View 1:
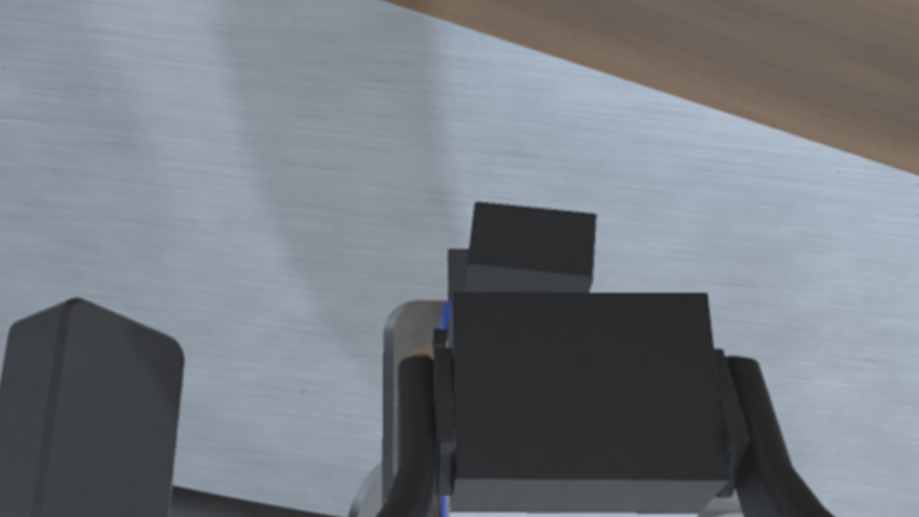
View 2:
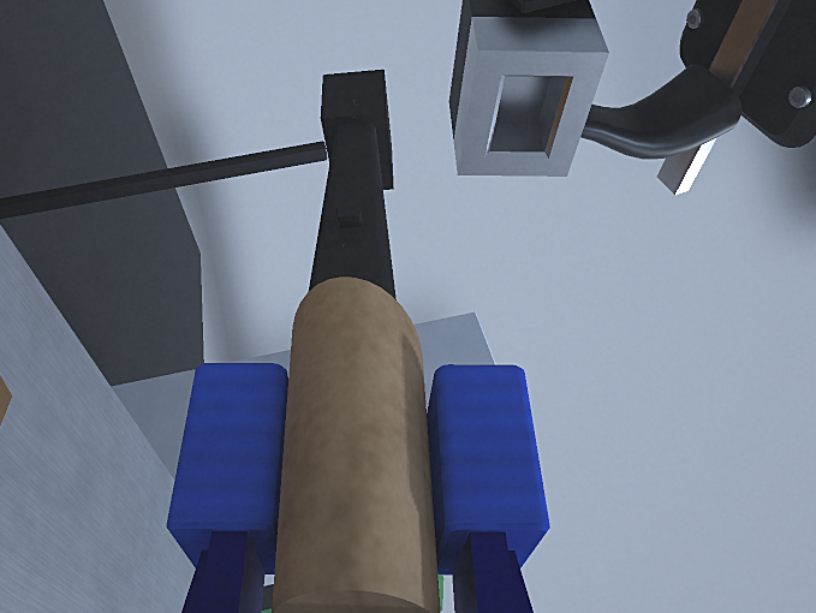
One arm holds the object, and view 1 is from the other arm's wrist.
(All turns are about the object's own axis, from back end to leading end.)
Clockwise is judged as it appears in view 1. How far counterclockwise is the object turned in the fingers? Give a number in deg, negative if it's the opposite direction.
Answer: -6.6

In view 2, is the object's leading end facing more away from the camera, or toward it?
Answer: away
